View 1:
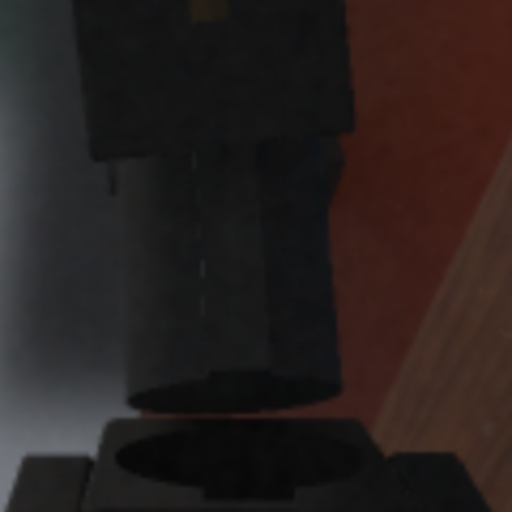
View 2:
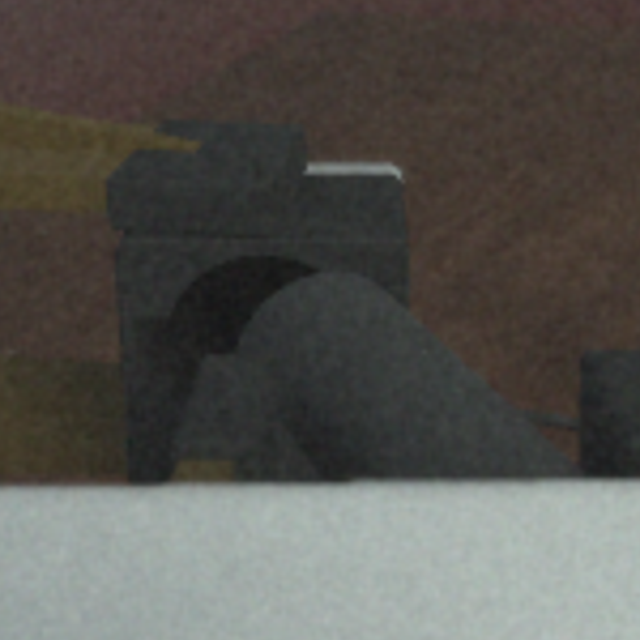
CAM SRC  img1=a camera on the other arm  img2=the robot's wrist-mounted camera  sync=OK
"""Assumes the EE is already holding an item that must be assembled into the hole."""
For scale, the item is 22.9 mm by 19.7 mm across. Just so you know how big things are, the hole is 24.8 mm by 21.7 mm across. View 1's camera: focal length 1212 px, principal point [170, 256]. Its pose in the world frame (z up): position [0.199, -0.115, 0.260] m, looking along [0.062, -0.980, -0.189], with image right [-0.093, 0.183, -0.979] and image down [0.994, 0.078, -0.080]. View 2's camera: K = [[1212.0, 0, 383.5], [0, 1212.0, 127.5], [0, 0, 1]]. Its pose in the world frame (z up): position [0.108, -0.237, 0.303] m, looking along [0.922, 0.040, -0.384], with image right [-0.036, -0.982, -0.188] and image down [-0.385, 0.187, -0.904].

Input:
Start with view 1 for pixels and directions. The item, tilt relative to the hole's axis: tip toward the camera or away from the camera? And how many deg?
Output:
Toward, 21 degrees
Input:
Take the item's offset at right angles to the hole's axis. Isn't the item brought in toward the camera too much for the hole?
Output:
No
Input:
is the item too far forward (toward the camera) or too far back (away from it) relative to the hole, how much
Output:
too far back, 6.5 mm
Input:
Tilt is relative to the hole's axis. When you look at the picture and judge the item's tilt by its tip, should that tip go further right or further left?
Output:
The tip should go further left.
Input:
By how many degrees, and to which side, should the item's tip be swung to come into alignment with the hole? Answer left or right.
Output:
4 degrees, left
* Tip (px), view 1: [234, 397]
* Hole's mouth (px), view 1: [241, 455]
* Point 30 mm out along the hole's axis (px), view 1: [241, 103]
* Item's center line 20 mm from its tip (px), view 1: [220, 190]
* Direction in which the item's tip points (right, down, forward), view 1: [0.05, 0.96, -0.29]
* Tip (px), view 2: [323, 360]
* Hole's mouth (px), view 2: [264, 346]
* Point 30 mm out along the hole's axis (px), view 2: [237, 510]
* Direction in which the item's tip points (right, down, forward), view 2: [-0.38, -0.23, 0.90]
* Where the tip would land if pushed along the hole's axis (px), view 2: [324, 344]
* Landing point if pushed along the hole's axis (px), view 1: [234, 438]
